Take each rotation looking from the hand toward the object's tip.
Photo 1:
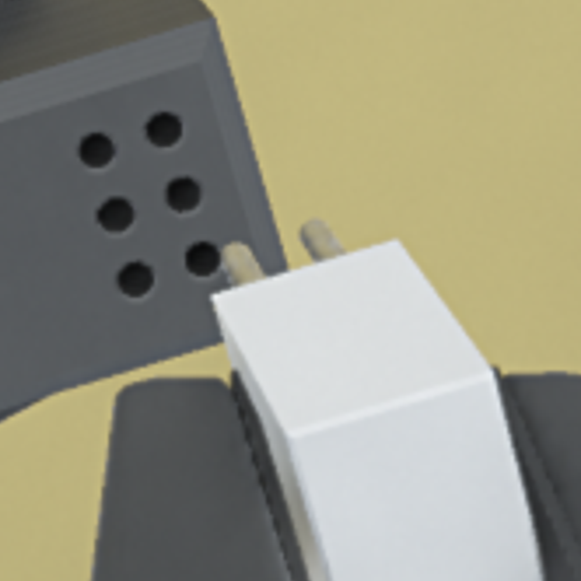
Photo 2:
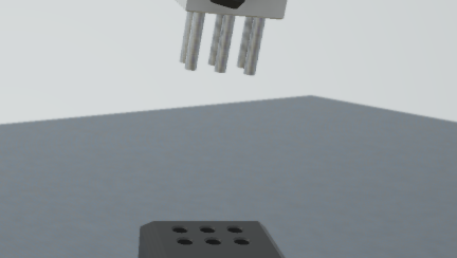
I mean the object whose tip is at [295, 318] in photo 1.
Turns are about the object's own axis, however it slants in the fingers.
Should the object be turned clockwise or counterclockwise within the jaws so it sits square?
clockwise
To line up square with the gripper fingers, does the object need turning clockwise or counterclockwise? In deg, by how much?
16 degrees clockwise
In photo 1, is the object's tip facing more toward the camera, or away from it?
away
